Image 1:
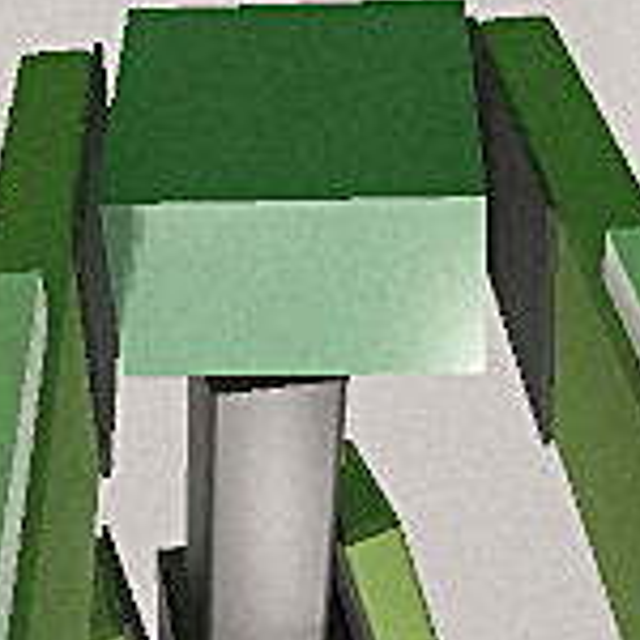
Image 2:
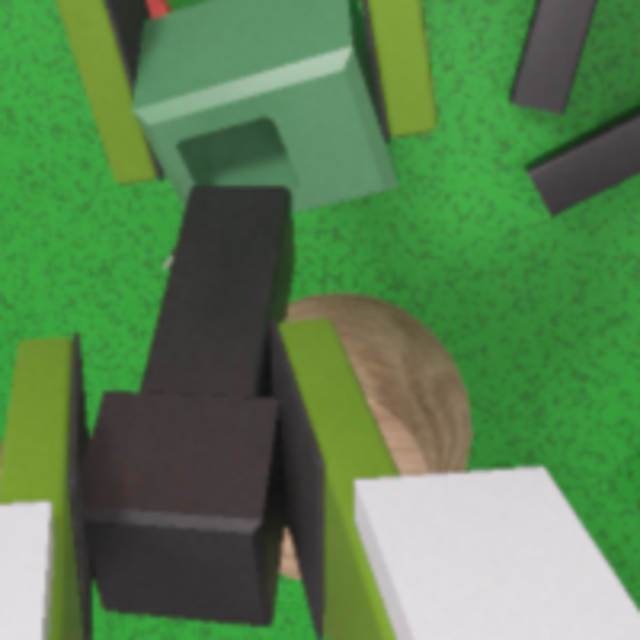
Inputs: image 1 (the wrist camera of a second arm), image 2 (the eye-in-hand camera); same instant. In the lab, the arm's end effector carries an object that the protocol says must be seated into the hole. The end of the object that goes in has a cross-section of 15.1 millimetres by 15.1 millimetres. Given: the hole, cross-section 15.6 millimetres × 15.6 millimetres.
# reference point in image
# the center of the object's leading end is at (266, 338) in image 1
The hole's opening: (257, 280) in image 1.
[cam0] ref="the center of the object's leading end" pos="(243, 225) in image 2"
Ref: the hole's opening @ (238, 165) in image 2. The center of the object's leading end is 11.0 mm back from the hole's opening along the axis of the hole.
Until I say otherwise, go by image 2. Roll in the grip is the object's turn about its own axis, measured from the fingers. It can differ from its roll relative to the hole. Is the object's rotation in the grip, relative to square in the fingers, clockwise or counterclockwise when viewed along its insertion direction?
Counterclockwise

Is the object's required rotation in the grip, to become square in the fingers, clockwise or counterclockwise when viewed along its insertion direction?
Clockwise

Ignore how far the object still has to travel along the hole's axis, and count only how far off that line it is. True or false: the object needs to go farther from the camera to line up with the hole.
False

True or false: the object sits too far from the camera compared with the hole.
True

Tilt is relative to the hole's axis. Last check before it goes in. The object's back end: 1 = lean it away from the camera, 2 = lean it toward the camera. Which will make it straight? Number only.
1

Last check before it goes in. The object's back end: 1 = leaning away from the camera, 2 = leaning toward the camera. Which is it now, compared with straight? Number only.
2

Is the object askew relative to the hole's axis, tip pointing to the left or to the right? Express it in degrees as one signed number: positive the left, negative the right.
-7

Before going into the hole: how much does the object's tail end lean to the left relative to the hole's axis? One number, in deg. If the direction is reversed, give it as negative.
+7

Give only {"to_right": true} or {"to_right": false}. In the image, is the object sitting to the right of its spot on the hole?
{"to_right": true}

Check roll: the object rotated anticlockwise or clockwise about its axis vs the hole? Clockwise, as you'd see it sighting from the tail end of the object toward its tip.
clockwise

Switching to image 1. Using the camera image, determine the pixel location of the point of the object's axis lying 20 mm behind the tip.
(261, 470)

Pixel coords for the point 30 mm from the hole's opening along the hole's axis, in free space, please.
(276, 465)

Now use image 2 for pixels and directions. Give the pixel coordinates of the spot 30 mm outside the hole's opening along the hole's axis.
(237, 312)

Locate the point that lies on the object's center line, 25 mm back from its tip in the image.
(219, 345)

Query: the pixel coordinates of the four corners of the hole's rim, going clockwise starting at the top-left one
(173, 142), (271, 114), (302, 188), (208, 212)

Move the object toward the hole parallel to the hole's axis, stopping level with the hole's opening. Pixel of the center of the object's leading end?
(243, 174)

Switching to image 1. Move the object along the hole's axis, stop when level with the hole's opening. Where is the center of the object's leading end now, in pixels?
(259, 265)

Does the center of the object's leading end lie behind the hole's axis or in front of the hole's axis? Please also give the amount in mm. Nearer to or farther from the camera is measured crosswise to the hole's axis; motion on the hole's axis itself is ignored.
behind, 2 mm

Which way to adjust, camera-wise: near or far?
Near.
